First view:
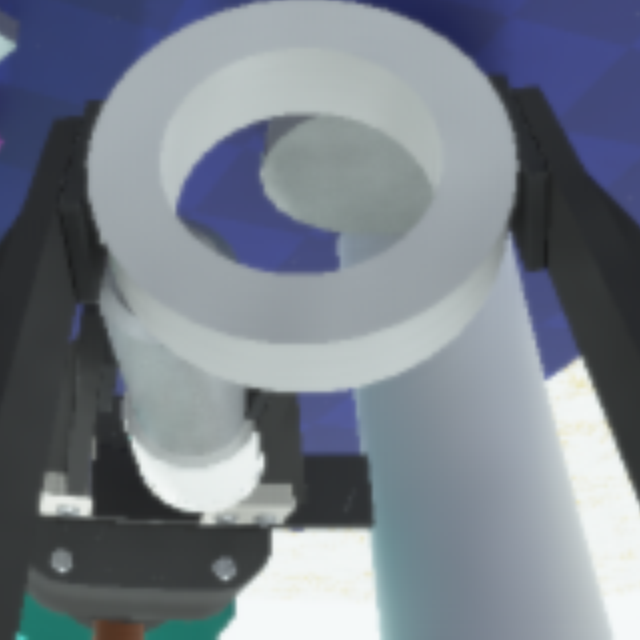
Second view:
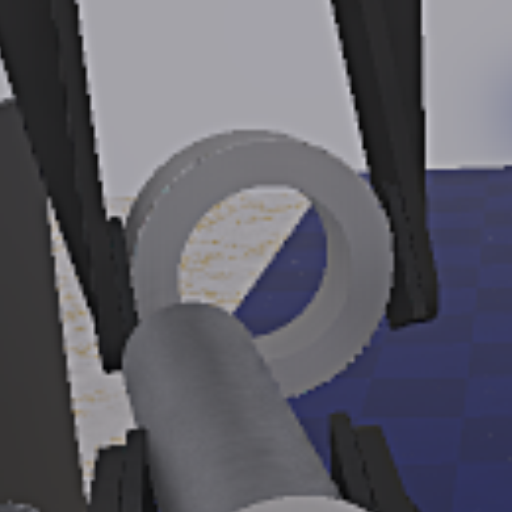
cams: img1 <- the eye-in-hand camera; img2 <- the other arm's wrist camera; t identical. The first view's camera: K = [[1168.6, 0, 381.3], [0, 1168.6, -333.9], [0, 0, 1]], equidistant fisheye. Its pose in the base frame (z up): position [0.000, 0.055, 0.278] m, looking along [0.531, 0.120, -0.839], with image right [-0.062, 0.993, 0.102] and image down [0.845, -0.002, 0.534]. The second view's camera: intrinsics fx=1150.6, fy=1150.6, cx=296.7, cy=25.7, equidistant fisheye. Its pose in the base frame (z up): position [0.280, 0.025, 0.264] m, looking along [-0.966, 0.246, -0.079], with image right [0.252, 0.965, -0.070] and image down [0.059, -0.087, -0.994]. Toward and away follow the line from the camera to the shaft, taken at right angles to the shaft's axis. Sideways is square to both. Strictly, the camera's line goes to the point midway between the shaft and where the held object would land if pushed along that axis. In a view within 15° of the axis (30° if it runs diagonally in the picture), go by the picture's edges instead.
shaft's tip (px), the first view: (166, 272)
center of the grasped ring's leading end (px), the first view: (305, 214)
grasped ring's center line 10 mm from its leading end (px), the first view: (301, 164)
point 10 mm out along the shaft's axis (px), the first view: (160, 238)
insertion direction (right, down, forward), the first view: [-0.08, 0.81, 0.59]
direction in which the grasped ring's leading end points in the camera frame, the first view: [-0.01, 0.85, 0.52]
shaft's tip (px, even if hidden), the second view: (186, 358)
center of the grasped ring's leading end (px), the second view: (267, 274)
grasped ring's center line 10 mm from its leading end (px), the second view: (250, 260)
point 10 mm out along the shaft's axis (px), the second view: (175, 330)
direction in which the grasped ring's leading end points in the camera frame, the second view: [0.30, 0.04, -0.95]
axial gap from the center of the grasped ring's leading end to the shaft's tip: 21.0 mm
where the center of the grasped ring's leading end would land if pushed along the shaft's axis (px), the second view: (300, 324)
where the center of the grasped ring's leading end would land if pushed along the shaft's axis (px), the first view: (301, 290)
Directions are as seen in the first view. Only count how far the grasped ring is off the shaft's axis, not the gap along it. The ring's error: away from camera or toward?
Toward the camera.
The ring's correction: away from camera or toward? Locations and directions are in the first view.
Away from the camera.
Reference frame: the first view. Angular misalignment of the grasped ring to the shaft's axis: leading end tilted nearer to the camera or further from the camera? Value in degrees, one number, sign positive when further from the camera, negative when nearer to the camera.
-5
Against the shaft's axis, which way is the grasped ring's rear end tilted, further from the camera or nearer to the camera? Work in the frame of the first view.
further
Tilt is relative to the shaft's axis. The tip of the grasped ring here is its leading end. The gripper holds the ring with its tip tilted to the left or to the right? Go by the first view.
The tip is tilted to the right.
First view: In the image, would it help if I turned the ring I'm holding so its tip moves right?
No
